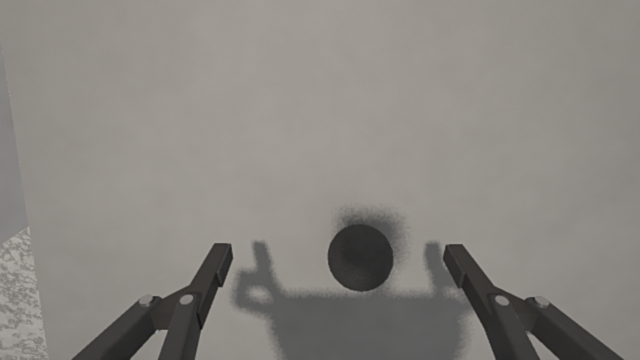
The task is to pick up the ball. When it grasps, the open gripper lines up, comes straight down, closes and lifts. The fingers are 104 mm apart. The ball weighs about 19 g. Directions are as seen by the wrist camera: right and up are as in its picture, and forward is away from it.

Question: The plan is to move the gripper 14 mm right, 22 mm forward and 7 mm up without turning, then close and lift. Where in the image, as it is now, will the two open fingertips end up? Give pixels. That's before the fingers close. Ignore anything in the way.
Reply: [267, 230] and [452, 230]

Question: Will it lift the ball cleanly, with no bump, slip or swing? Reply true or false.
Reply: false
